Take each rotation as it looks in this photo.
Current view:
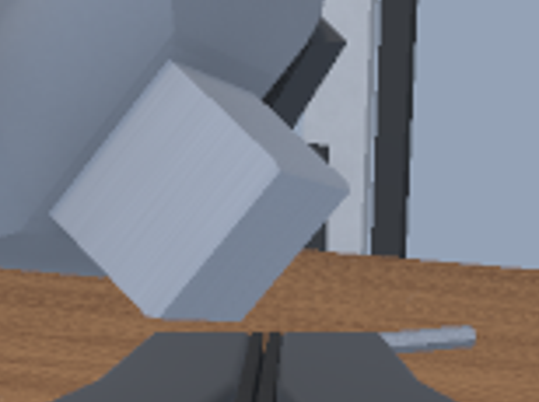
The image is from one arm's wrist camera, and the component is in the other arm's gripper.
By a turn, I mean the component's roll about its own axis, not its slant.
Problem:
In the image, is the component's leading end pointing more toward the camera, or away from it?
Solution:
Toward
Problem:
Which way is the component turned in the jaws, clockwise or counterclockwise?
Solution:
Clockwise
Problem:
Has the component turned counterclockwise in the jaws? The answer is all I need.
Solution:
No
